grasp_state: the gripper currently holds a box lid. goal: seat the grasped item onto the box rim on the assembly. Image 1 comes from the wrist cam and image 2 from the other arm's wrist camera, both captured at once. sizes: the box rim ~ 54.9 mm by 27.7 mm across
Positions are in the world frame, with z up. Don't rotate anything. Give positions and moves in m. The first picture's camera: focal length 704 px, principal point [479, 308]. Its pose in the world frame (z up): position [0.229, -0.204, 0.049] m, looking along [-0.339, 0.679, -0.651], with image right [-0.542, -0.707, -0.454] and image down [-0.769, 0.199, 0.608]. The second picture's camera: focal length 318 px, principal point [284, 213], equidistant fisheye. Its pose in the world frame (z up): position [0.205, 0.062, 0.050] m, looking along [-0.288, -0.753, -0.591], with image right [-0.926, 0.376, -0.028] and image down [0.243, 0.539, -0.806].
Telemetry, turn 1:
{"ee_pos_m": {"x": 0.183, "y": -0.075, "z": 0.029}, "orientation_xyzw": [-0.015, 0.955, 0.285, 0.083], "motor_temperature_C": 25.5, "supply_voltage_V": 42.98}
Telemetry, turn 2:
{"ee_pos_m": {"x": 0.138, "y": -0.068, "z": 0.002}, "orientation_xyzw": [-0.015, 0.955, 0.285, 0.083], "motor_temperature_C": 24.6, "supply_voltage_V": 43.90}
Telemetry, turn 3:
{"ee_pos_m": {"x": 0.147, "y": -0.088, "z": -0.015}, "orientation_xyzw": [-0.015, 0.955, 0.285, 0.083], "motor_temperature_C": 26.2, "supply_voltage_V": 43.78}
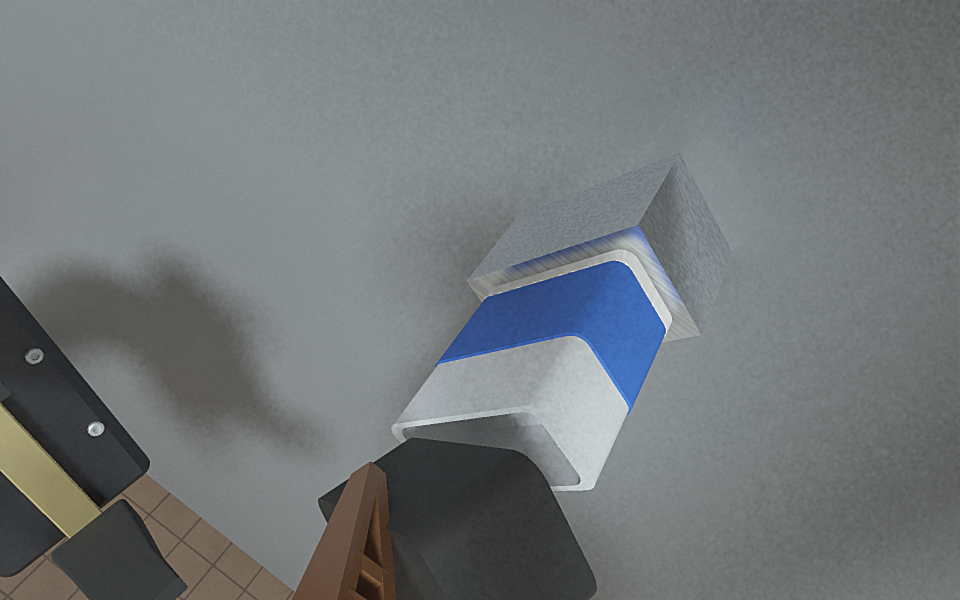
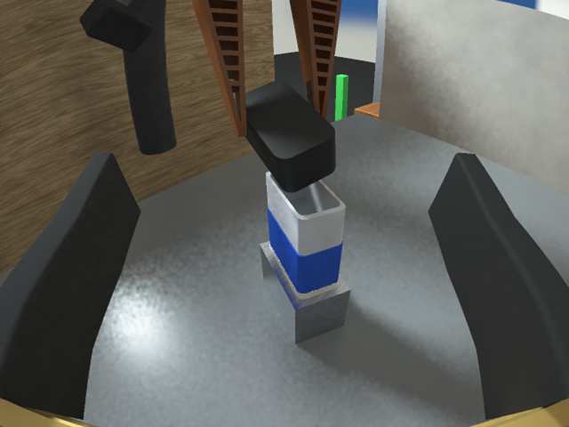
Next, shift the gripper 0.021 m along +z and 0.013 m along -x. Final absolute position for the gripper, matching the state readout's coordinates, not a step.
{"x": 0.134, "y": -0.088, "z": 0.006}
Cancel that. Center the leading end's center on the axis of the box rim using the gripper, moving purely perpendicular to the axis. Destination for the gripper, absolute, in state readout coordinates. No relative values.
{"x": 0.144, "y": -0.073, "z": -0.015}
